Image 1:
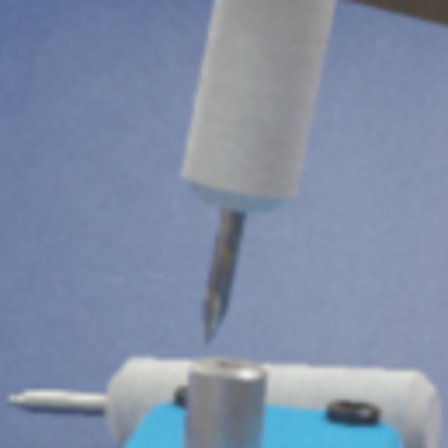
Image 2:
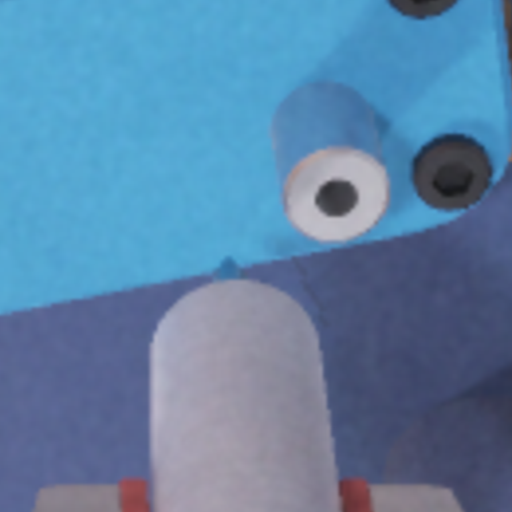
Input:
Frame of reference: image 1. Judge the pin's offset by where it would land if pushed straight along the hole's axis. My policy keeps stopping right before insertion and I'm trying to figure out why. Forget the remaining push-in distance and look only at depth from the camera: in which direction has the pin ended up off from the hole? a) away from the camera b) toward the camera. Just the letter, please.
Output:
a
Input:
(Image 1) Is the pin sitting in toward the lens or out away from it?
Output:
out
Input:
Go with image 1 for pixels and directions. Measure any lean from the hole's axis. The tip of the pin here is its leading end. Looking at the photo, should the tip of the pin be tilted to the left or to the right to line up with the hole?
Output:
To the right.
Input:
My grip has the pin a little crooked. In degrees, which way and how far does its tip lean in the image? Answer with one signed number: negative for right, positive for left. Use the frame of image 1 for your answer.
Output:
6°
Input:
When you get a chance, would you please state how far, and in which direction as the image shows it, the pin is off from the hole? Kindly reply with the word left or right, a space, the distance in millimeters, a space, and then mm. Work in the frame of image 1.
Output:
left 2 mm
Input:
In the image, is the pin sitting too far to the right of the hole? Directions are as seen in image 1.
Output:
No
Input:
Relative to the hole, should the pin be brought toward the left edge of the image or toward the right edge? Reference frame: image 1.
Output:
It should be brought toward the right edge.
